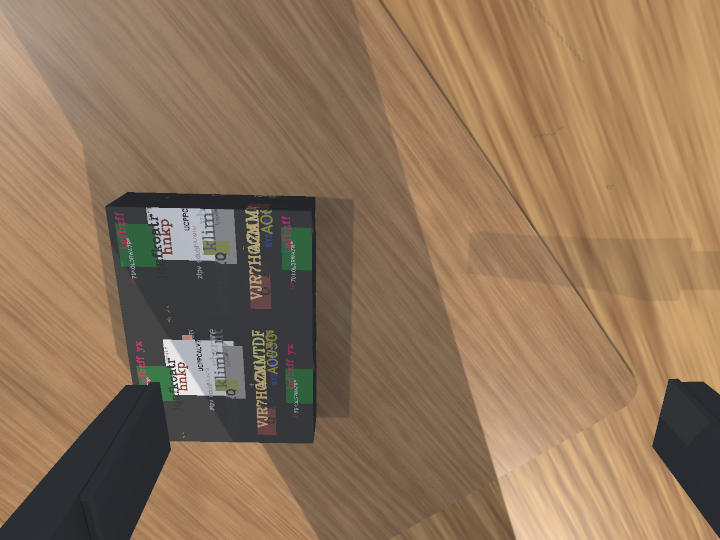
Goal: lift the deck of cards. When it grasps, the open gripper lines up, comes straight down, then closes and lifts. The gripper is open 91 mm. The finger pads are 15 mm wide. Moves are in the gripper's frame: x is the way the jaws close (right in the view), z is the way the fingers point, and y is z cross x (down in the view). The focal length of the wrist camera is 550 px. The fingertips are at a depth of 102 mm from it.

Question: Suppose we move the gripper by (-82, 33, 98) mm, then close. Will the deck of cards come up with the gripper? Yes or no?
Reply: No

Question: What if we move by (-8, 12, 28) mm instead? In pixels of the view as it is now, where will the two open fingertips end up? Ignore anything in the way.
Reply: (176, 385) and (556, 382)

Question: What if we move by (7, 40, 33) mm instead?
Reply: (251, 459) and (590, 457)

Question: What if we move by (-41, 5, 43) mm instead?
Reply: (66, 329) and (415, 327)

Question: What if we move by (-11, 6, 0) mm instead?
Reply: (113, 443) and (595, 440)
